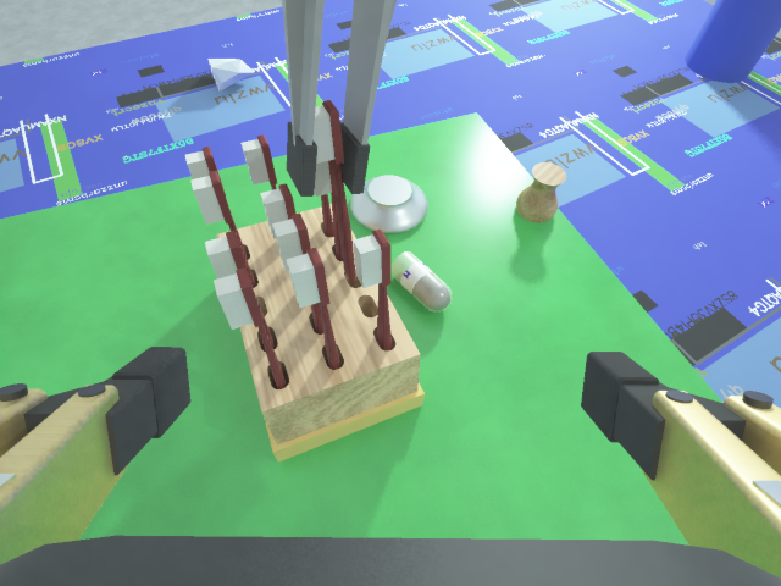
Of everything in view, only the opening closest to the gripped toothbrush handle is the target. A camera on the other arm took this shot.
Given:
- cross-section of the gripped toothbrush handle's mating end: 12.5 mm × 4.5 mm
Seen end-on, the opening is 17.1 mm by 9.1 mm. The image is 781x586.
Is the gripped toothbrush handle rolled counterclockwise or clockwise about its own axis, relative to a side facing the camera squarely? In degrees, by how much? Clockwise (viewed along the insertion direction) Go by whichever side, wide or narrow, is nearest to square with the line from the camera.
Counterclockwise, 15°
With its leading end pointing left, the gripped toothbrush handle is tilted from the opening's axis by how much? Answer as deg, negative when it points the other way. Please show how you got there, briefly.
Leading end at (350, 278)
50 mm back along its center line: (342, 211)
If it were straight, that would be at (343, 211)
The difference has a component of 0.7 px left
At about 1.96 px/mm, that's 0.7 / 1.96 = 0.4 mm
Its tail end leans asin(0.4 / 50) = 0° that way
So: 0
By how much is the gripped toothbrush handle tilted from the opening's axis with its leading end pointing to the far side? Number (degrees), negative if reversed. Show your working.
Leading end at (350, 278)
50 mm back along its center line: (342, 211)
If it were straight, that would be at (343, 211)
The difference has a component of 0.2 px to the near side
At about 1.23 px/mm, that's 0.2 / 1.23 = 0.2 mm
Its tail end leans asin(0.2 / 50) = 0° that way
So: 0
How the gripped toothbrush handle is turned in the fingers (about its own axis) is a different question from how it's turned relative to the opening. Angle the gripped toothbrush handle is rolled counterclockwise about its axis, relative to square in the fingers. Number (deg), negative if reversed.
1
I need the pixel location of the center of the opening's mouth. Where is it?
(353, 277)
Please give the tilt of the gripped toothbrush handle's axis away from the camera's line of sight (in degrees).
43°
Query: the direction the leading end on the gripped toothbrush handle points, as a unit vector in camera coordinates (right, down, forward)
[0.02, 0.66, 0.75]
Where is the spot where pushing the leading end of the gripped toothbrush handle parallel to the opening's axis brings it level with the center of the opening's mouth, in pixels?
(350, 278)
